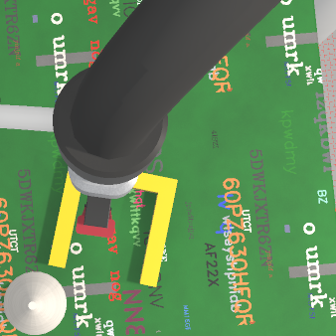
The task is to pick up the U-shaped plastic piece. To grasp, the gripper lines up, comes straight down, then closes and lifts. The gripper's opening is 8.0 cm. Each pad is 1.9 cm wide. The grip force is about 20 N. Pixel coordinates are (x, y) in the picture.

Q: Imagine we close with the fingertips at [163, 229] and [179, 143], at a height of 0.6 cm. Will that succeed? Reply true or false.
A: false
